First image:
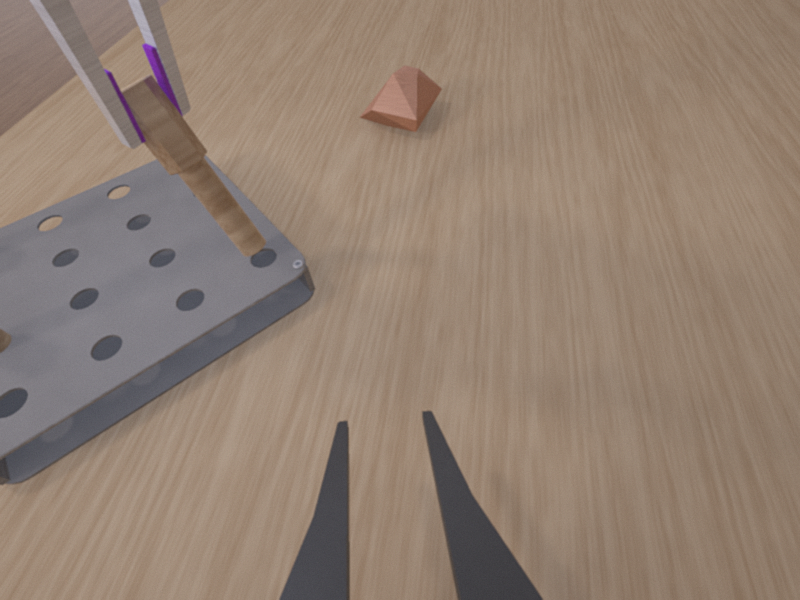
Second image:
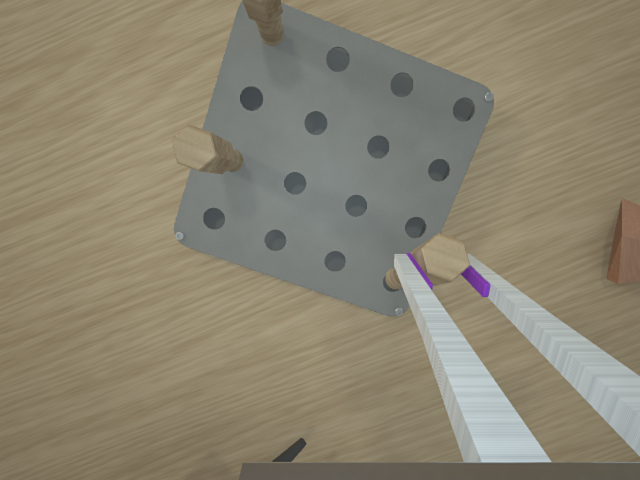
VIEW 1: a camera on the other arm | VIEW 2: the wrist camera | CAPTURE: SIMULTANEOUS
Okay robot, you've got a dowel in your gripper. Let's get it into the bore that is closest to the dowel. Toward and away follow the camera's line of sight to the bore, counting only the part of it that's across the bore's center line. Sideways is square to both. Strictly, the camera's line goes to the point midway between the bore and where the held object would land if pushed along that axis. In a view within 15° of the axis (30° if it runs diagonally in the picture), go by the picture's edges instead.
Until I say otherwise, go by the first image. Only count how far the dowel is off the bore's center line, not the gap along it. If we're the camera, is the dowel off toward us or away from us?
away from us

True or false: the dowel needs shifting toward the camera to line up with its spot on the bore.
True

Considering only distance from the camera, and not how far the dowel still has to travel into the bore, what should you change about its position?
Move it closer to the camera

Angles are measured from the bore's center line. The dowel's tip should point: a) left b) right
a

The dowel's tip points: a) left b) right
b

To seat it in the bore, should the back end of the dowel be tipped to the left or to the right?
right

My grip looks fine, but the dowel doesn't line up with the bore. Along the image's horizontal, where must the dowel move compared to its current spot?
To the right of it.

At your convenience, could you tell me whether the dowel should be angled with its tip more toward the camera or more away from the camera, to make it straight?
Away
